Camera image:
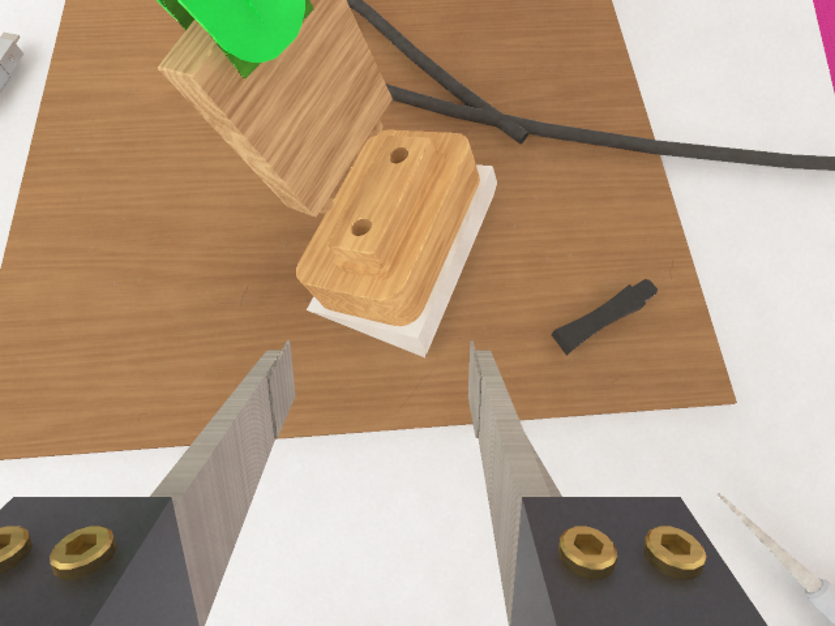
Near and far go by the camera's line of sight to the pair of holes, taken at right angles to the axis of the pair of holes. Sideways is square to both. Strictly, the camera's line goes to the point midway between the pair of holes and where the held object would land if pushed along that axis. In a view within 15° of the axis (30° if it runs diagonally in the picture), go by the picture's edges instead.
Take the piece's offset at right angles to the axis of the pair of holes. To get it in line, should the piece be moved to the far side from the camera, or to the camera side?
To the camera side, 5.6 mm.

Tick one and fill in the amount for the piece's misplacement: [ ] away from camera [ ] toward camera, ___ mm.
Away from camera, 5.6 mm

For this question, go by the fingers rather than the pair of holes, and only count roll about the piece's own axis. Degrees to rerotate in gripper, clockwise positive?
+13°

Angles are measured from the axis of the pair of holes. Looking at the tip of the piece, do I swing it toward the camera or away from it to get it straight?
Toward

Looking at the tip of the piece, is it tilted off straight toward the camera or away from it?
Away

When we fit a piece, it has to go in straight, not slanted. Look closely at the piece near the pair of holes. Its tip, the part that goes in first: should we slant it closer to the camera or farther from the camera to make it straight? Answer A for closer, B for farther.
A

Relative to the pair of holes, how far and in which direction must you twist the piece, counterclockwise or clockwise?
Twist it 9° counterclockwise.

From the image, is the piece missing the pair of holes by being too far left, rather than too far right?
Yes

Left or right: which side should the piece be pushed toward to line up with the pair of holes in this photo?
right
